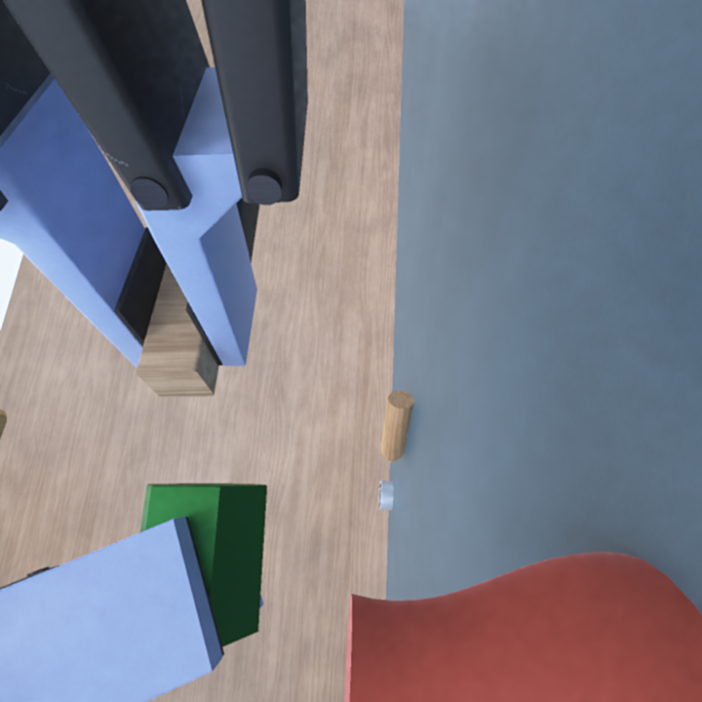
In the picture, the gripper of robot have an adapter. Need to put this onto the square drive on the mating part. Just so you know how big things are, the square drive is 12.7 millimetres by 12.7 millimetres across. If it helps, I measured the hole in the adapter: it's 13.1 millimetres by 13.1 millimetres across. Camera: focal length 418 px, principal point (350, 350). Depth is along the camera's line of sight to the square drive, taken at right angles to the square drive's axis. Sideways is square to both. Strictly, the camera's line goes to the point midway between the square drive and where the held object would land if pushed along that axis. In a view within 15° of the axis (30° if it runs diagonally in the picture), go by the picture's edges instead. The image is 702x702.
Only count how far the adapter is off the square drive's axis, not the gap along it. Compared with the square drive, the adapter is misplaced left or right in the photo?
Right
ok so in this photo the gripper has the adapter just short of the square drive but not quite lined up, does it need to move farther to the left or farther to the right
farther to the left
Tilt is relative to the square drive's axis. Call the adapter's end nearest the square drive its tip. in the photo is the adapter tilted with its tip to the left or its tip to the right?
left
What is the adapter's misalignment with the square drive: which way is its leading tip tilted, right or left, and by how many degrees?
Left, 4.2 degrees
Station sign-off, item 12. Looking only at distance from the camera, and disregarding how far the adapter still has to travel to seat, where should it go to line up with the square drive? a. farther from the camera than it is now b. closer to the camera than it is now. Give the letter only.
b
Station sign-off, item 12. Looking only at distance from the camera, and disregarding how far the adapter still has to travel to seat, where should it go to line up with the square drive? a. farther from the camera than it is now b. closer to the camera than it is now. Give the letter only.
b
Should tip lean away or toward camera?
away
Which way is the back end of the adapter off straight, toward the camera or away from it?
Away from the camera, by 13.2°.
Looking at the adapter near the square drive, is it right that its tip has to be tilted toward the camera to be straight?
No
